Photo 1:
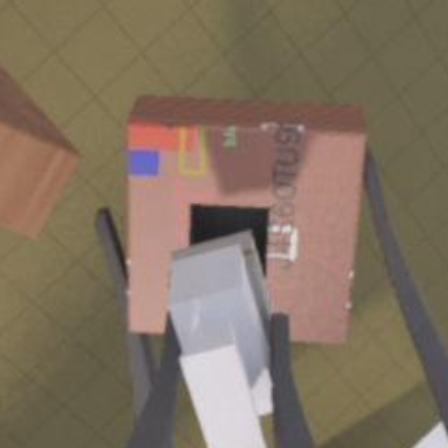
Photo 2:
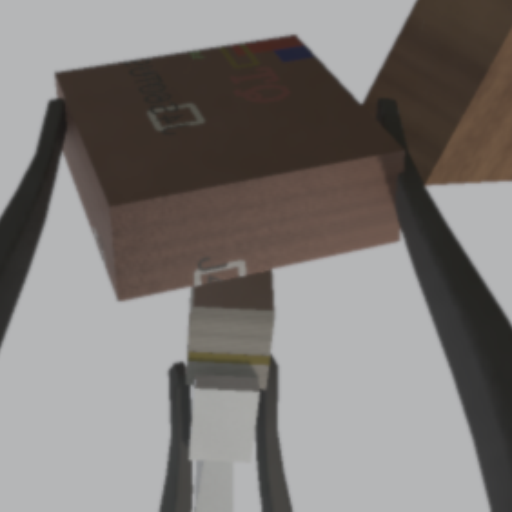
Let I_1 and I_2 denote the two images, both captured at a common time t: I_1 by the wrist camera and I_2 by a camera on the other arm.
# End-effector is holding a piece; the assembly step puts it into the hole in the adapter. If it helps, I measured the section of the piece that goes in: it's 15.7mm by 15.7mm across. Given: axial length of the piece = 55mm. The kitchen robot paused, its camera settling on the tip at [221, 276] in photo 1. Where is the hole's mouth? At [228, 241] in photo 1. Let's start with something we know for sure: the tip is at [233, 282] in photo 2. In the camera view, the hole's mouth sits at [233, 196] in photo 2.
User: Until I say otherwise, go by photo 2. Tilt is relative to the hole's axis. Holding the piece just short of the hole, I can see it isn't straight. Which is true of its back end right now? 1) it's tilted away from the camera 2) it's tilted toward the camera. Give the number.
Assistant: 1
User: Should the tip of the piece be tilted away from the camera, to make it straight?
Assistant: Yes
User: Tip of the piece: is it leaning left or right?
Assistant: Right.
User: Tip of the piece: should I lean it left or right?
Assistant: Left.
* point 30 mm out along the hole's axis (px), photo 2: [237, 328]
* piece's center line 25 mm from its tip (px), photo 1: [223, 329]
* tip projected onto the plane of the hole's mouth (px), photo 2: [230, 189]
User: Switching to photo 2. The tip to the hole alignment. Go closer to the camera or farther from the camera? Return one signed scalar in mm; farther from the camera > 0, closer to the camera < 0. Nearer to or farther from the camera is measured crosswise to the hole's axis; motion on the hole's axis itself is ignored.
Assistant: -2.6
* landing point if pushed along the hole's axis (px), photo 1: [228, 230]
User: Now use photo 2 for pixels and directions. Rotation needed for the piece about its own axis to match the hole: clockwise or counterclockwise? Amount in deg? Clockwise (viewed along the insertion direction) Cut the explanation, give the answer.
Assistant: 18 deg clockwise
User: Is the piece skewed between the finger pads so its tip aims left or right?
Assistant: right
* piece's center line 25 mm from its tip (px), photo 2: [224, 376]
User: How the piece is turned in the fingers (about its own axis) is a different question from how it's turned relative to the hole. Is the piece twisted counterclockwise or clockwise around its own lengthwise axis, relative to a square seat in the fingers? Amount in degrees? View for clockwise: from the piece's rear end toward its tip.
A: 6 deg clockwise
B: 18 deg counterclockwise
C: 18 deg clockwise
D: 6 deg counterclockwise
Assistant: B
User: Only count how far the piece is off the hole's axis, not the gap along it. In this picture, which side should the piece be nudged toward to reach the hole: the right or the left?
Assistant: It should be nudged toward the right.
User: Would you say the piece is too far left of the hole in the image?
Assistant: Yes
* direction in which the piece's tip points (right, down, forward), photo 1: [0.00, -0.36, 0.93]
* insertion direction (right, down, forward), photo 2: [-0.03, -0.90, -0.44]
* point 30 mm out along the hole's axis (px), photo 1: [219, 310]
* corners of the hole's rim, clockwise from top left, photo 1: [190, 204], [268, 208], [265, 278], [189, 273]
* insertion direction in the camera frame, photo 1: [0.08, -0.44, 0.89]
